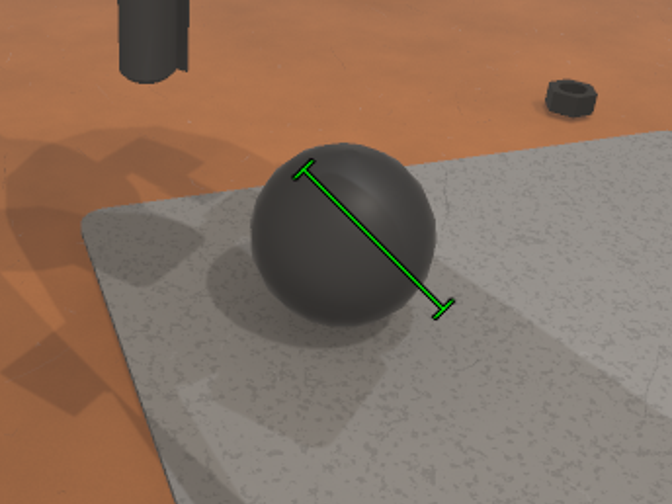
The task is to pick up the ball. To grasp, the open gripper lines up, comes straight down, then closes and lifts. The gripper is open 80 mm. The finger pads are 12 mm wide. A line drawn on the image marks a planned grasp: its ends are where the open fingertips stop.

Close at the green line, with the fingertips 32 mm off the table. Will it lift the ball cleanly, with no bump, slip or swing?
Yes.
